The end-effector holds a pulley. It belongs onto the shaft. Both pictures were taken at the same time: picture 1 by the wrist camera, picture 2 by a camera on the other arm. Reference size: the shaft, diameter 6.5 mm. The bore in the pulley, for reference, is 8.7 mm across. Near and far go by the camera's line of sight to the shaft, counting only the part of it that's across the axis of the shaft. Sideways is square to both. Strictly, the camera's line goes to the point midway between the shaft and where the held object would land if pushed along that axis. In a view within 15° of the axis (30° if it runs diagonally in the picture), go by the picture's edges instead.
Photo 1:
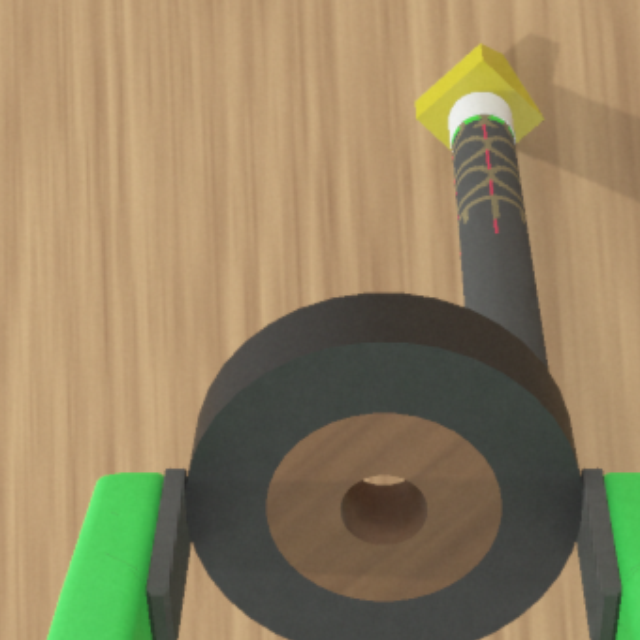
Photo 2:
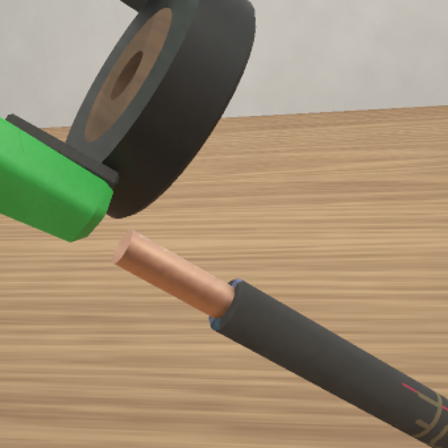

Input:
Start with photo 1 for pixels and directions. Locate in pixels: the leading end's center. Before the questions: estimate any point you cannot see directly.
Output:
(383,451)
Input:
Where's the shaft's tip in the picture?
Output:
(529,548)
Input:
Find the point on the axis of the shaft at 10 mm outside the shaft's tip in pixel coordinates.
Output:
(536,612)
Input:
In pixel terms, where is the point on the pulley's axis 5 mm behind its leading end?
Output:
(383,480)
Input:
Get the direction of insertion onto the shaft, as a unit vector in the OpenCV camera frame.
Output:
[0.00, -0.55, 0.83]
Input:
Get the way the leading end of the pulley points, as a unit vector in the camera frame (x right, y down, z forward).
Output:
[0.00, -0.50, 0.86]
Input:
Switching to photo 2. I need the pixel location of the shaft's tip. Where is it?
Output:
(122,246)
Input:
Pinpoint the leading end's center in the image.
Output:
(178,113)
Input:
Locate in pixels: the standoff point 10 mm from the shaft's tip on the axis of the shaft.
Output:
(69,216)
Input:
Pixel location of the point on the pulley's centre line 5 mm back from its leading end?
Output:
(153,94)
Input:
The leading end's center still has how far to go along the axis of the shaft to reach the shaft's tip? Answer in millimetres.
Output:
3.2 mm
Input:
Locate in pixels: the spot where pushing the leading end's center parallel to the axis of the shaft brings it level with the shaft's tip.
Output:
(195,123)
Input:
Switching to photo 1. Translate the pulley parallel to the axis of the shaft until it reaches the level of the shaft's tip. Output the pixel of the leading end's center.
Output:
(383,432)
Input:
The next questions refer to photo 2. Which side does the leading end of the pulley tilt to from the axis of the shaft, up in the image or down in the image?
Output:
down
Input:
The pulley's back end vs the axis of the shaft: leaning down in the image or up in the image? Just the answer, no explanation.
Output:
up
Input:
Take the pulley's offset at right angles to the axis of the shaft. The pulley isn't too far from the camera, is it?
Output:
No, it isn't.
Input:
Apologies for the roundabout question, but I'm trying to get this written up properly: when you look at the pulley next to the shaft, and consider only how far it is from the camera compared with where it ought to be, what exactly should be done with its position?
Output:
Move it farther from the camera
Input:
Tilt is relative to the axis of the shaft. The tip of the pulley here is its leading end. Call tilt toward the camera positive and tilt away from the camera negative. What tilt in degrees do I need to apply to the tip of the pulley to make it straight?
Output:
+3°
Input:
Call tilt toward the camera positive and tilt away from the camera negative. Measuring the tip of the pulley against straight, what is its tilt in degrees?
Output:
-3°
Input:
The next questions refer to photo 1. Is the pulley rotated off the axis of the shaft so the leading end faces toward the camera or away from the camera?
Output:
away
